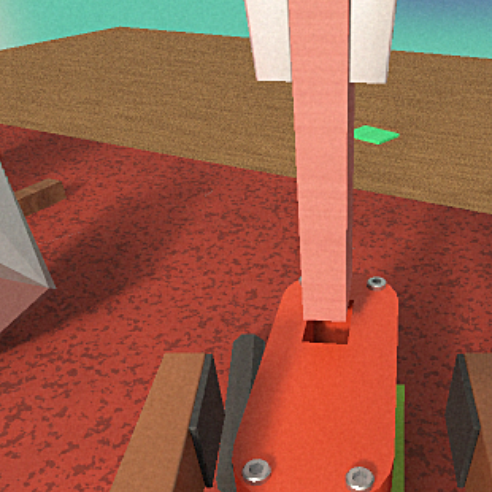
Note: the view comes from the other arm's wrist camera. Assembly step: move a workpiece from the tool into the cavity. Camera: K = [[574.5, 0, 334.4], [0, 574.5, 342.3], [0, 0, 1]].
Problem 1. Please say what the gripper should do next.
It's lined up and straight, so guide it straight in.
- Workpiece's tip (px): [328, 299]
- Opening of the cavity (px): [329, 320]
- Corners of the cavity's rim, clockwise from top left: [312, 298], [353, 300], [347, 344], [301, 341]
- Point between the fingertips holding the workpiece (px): [326, 70]
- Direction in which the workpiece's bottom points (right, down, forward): [0.00, 0.80, 0.60]
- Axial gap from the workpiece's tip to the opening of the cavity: 5.5 mm
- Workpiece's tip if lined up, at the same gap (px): [328, 299]
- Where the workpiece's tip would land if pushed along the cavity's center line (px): [329, 319]
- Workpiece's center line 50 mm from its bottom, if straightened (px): [326, 50]
